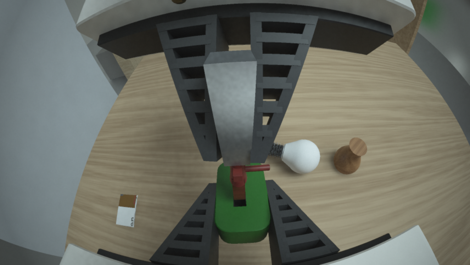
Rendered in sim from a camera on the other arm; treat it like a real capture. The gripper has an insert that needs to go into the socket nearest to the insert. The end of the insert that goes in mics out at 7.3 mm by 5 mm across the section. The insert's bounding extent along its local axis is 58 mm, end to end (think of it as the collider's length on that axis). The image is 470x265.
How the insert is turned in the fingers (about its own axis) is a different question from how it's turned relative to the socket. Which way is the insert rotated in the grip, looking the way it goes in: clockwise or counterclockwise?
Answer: counterclockwise
